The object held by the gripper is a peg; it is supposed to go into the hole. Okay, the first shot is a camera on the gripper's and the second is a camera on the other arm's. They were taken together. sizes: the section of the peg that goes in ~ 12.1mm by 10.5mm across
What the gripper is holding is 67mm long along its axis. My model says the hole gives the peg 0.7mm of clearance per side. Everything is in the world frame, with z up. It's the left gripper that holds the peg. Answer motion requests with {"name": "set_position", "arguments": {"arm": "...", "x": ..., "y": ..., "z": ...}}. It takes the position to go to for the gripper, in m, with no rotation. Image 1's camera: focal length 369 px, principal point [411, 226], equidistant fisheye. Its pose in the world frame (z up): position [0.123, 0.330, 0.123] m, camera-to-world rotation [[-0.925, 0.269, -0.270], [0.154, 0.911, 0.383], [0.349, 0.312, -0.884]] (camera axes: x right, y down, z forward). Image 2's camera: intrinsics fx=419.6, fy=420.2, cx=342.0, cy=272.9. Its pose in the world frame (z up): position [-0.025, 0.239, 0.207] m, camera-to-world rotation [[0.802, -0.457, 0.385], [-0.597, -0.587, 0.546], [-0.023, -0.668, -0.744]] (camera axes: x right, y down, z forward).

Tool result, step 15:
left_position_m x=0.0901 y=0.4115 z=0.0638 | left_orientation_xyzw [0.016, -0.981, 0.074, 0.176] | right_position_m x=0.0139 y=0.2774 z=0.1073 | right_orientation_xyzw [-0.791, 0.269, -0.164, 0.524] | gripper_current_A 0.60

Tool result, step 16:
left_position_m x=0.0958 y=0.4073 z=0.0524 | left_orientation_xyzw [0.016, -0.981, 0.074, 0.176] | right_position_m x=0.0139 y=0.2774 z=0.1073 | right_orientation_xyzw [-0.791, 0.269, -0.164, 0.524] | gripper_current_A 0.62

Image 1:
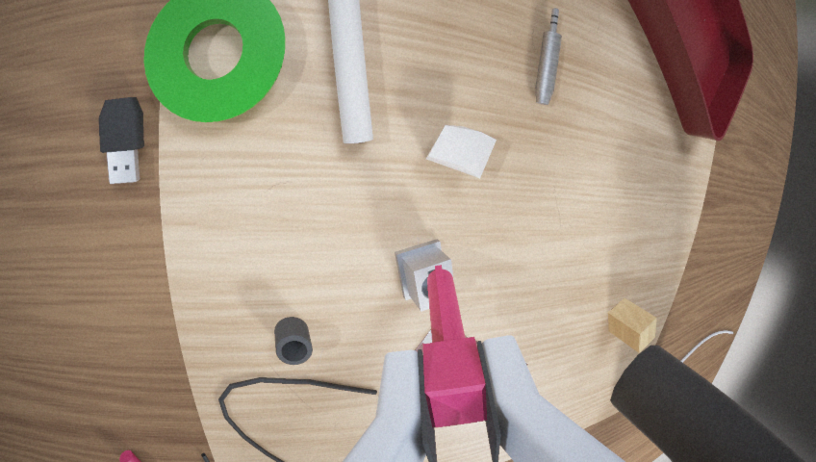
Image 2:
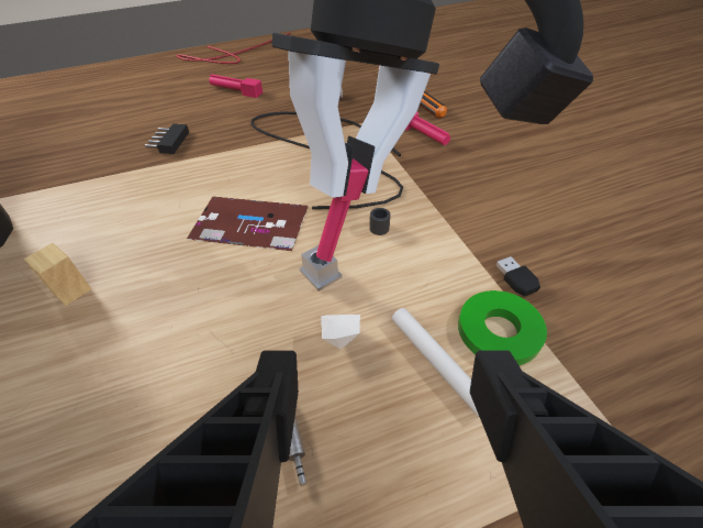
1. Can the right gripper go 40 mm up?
{"name": "set_position", "arguments": {"arm": "right", "x": 0.0139, "y": 0.2774, "z": 0.1473}}
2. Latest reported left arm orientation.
[0.016, -0.981, 0.074, 0.176]
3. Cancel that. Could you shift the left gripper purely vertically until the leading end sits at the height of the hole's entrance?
{"name": "set_position", "arguments": {"arm": "left", "x": 0.0958, "y": 0.4073, "z": 0.0464}}
